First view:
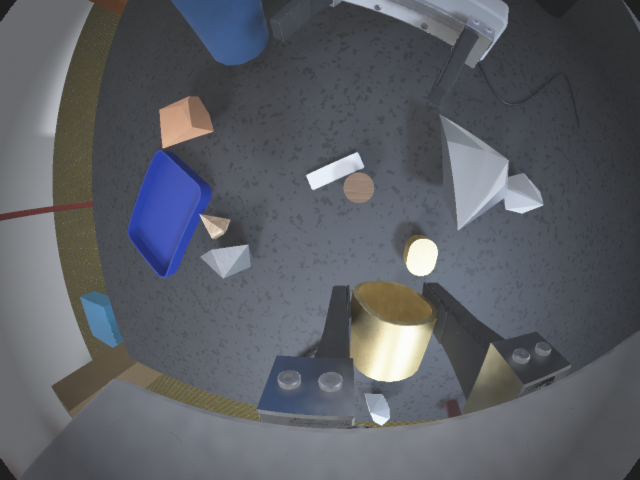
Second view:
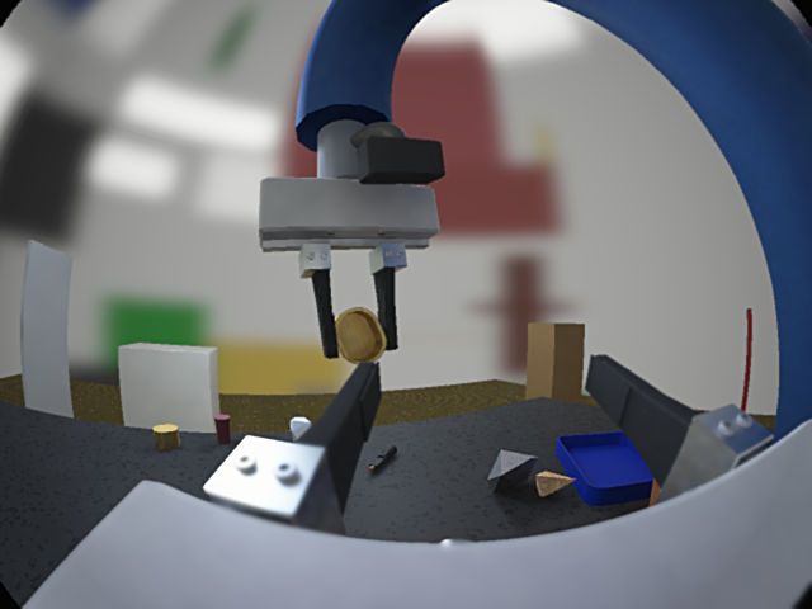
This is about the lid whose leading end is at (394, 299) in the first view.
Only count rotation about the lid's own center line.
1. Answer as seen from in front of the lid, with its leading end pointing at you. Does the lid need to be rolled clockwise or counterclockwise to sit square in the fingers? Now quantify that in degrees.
clockwise, 19°
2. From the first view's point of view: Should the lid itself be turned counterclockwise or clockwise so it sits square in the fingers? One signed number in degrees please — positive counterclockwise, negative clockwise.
-19
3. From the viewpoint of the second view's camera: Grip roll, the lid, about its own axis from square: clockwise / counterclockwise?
counterclockwise
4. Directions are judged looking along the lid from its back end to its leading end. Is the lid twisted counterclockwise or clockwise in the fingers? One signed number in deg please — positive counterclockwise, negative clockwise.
-19
